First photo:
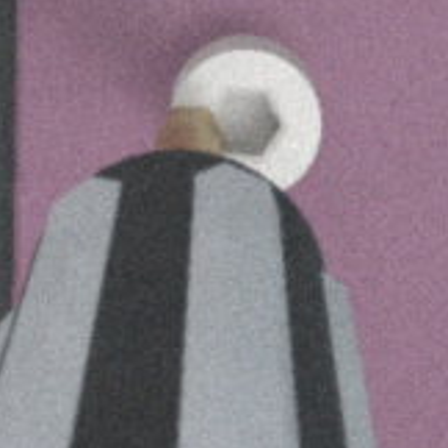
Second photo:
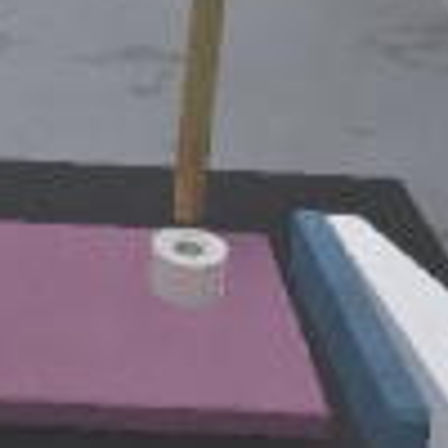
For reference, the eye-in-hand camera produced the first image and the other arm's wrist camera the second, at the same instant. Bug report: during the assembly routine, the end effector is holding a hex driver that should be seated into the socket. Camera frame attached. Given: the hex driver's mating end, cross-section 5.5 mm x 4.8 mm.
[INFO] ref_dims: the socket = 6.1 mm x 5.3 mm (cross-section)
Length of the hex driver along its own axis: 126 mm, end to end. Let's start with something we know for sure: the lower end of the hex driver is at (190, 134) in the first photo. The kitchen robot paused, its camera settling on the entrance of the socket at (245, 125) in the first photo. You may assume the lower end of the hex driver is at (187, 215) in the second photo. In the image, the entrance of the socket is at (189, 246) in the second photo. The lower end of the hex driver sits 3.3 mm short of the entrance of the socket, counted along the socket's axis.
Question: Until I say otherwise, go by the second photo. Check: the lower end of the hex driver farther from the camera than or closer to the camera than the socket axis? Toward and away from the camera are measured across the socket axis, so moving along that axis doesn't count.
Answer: farther
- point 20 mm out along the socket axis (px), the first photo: (246, 178)
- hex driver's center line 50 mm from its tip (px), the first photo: (178, 291)
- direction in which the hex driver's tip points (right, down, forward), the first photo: [0.02, -0.18, 0.98]
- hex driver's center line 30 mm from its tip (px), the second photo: (203, 53)
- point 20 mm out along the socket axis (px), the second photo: (199, 138)
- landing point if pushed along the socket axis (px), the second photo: (185, 232)
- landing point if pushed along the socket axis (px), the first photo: (191, 126)
